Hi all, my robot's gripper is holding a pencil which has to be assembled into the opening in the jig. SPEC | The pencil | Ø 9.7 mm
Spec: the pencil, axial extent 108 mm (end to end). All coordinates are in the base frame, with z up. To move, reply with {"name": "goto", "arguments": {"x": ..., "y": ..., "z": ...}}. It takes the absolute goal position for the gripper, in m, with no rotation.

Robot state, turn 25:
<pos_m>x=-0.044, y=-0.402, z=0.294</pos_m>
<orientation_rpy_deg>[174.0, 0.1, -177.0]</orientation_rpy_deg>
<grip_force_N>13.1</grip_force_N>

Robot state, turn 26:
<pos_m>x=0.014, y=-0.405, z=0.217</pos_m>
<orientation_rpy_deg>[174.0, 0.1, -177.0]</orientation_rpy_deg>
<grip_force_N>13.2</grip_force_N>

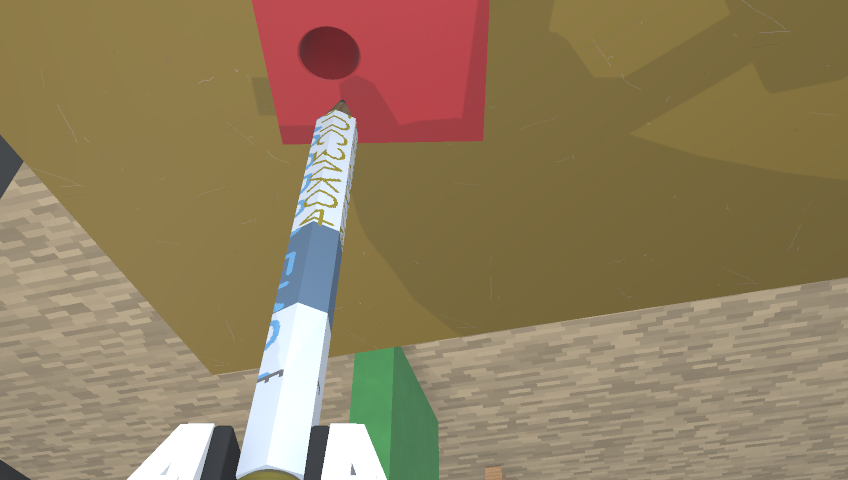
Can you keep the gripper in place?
{"name": "goto", "arguments": {"x": 0.014, "y": -0.405, "z": 0.217}}
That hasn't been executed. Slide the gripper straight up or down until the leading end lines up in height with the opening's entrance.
{"name": "goto", "arguments": {"x": 0.014, "y": -0.405, "z": 0.204}}
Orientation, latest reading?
[174.0, 0.1, -177.0]
